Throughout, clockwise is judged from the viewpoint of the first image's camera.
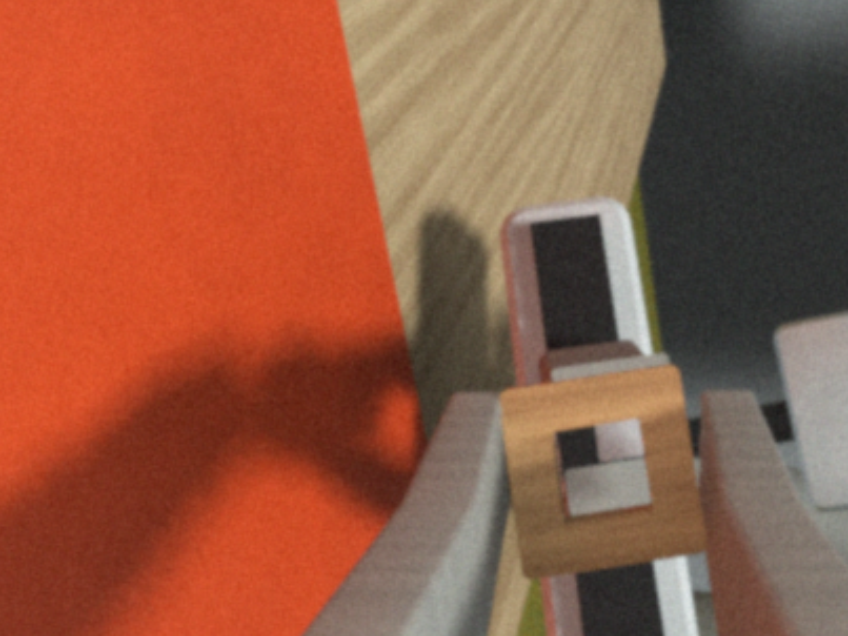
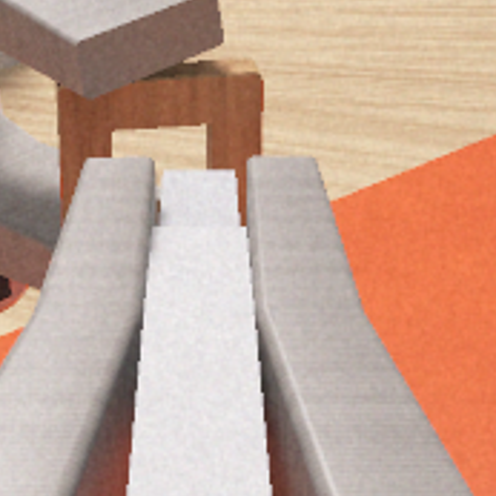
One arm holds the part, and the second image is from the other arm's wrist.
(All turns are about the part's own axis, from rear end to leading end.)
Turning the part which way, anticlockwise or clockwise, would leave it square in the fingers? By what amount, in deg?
clockwise, 8 degrees
